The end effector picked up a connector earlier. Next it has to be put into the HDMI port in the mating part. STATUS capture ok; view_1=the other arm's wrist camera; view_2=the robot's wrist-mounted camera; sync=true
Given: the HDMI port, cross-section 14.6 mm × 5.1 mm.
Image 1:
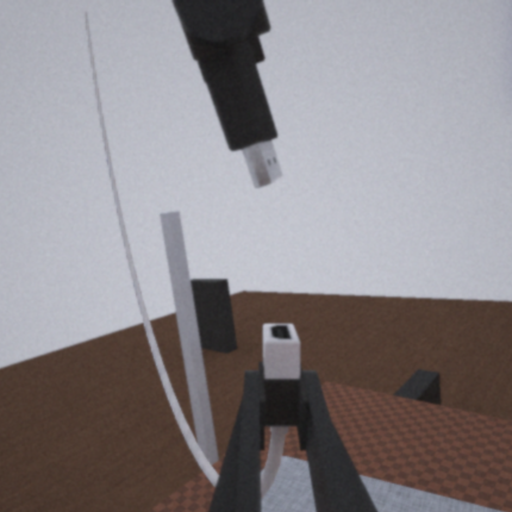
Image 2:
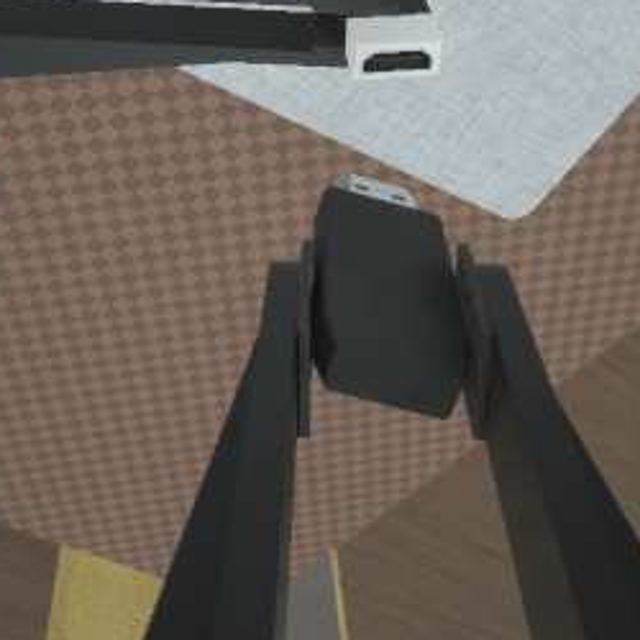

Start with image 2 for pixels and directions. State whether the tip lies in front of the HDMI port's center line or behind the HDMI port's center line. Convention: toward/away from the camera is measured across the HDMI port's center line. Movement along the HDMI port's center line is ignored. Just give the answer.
in front

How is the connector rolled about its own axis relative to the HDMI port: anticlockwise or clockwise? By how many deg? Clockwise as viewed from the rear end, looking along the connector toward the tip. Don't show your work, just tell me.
clockwise, 16 degrees

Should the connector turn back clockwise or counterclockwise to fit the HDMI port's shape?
counterclockwise

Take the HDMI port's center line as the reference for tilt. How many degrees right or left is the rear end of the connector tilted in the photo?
3° left.

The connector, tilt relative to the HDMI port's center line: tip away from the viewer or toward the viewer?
away

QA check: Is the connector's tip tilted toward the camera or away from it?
The tip is tilted 21° away from the camera.

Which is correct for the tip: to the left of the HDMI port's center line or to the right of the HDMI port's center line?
left

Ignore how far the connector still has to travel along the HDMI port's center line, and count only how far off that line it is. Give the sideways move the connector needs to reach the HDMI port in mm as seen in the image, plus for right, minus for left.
+10.7 mm
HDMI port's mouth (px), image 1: (280, 331)
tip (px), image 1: (268, 182)
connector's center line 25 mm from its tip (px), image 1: (231, 69)
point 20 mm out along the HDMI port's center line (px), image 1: (281, 261)
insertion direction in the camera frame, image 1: [0.00, 0.99, 0.15]
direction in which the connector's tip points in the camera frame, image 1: [0.33, 0.90, 0.28]
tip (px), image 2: (374, 192)
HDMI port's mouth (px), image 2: (397, 61)
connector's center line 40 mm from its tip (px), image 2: (389, 347)
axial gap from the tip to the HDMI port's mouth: 39.5 mm
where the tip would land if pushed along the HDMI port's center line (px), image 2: (340, 50)
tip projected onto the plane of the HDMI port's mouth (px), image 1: (268, 345)
